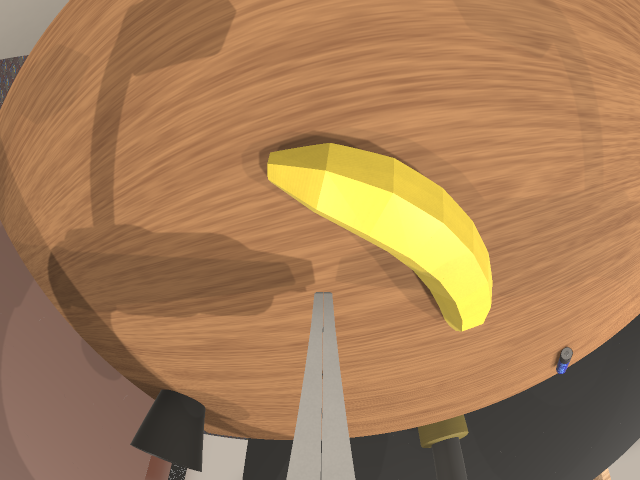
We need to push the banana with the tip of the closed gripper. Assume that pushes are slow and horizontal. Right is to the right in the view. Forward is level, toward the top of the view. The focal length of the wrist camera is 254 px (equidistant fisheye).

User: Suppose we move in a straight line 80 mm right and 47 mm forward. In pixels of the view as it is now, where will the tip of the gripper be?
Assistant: (512, 210)

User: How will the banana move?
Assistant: It slides, and turns clockwise by about 45° (seen from above).
